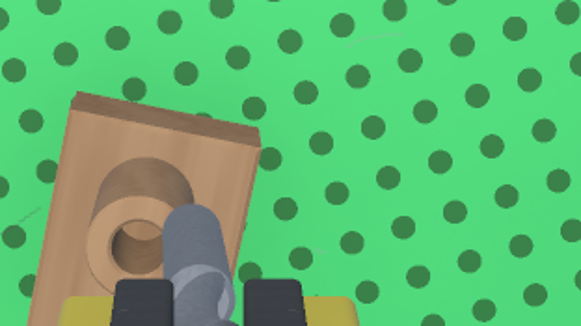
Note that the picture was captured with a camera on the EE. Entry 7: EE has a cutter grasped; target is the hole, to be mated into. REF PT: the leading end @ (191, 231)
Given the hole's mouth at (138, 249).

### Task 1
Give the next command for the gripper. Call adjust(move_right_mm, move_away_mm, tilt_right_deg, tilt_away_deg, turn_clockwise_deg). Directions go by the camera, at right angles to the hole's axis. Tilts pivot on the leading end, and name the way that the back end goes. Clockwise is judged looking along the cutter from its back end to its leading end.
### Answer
adjust(-7.7, 17.2, -2, 5, 0)
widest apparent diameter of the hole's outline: 55 px
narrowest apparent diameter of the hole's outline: 53 px
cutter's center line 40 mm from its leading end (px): (200, 307)
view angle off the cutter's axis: 12°
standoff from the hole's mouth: 45.0 mm
